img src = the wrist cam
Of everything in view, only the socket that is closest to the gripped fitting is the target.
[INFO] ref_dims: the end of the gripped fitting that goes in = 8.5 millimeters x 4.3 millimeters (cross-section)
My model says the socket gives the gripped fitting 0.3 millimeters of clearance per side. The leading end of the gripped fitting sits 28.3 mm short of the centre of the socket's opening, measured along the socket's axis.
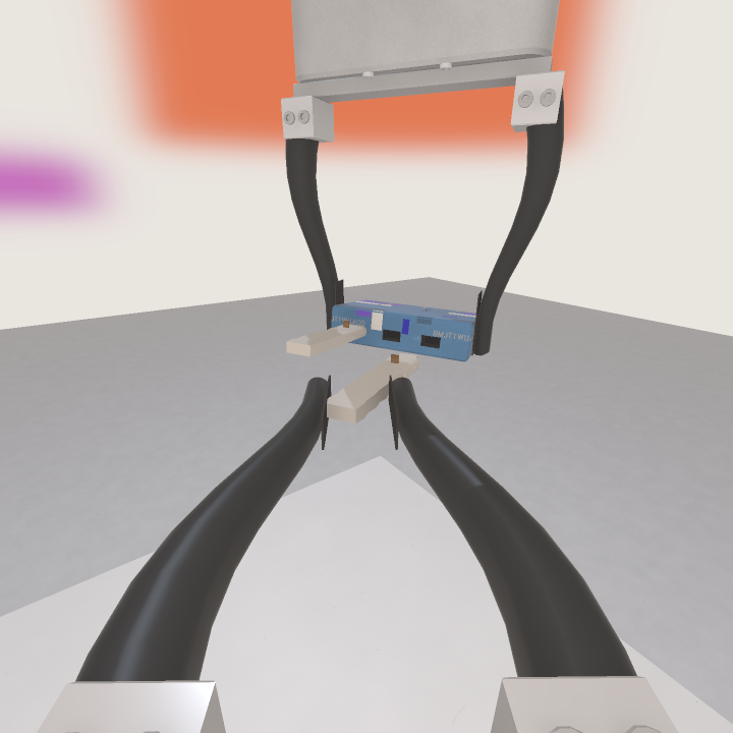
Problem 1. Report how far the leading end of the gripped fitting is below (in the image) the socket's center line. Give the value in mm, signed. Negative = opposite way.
3.0

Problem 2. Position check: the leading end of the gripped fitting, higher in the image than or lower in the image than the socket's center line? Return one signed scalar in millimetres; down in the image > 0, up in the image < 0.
3.0

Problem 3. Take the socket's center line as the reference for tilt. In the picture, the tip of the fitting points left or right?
right

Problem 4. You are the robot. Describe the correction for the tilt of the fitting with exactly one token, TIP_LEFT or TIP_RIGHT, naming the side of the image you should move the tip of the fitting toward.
TIP_LEFT

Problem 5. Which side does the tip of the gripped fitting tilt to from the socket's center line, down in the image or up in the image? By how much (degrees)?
4° up

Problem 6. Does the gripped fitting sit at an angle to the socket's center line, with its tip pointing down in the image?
no

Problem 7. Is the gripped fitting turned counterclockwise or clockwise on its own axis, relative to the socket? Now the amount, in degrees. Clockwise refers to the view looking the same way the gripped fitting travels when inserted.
3° counterclockwise
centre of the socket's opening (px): x=430, y=341
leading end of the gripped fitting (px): x=410, y=357
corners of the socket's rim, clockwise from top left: x=422, y=335, x=439, y=338, x=438, y=347, x=421, y=345
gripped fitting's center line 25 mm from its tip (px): x=389, y=374
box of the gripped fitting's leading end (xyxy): [402, 353, 417, 362]
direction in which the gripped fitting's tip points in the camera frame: [0.43, -0.28, 0.86]
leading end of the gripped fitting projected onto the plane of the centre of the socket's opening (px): x=425, y=347
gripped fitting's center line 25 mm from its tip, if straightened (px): x=392, y=370
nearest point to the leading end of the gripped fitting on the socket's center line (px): x=415, y=351
